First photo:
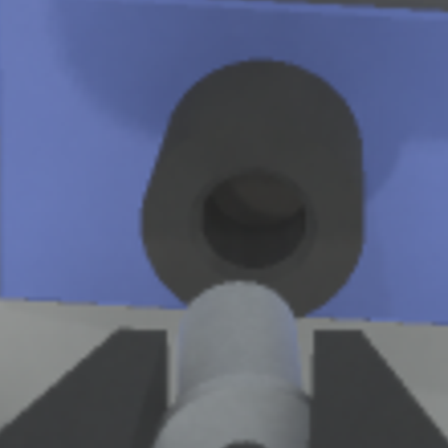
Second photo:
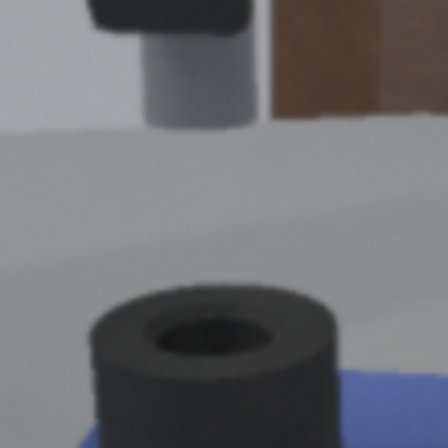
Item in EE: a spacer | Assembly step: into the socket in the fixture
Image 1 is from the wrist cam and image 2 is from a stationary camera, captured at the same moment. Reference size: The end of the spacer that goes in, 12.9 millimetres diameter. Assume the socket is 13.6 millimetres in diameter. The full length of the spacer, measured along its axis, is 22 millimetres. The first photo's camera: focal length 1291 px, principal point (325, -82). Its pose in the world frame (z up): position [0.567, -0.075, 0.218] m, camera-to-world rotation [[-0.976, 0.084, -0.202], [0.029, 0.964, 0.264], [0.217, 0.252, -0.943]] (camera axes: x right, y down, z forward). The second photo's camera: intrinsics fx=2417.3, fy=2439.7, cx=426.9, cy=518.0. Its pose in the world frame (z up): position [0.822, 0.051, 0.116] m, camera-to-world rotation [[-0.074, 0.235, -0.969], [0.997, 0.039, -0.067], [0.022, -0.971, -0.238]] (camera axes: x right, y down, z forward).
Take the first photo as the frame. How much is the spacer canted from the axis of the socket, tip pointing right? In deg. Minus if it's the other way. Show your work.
Tip at (237, 334)
10 mm back along its center line: (240, 389)
If it were straight, that would be at (229, 389)
The difference has a component of 10.2 px right
At about 9.81 px/mm, that's 10.2 / 9.81 = 1.0 mm
Its back end leans asin(1.0 / 10) = 6° that way, so its tip points left
Final answer: -6
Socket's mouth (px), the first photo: (252, 226)
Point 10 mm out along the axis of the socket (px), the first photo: (247, 265)
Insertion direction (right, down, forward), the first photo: [0.01, -0.24, 0.97]
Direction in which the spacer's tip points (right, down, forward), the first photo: [-0.09, -0.25, 0.96]
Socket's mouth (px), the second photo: (213, 328)
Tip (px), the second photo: (201, 119)
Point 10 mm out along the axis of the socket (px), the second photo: (209, 247)
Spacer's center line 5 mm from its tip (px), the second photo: (199, 74)
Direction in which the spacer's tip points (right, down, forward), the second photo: [0.00, 0.93, 0.36]
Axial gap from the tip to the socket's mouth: 25.0 mm
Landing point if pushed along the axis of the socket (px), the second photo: (213, 328)
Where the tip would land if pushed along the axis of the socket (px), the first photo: (252, 226)
